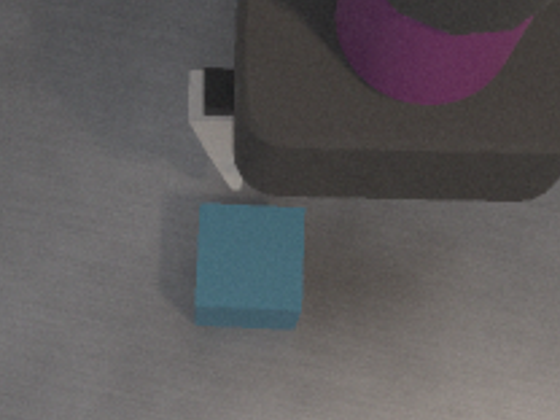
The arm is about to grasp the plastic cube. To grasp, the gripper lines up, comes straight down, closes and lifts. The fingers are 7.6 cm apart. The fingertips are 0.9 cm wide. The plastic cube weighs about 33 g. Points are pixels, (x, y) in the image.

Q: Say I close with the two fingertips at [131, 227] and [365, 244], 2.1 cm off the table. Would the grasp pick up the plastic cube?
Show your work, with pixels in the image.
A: Way in: clear.
The fingers overlap it by 1.2 cm from their tips.
Width at the pads: 3.2 cm
Once gripped, the pads press on it head-on.
Weight: about 33 g
Center of mass: [248, 268], 1.0 cm horizontally from the middle of where it's gripped
The pads can hold that.
Answer: Yes
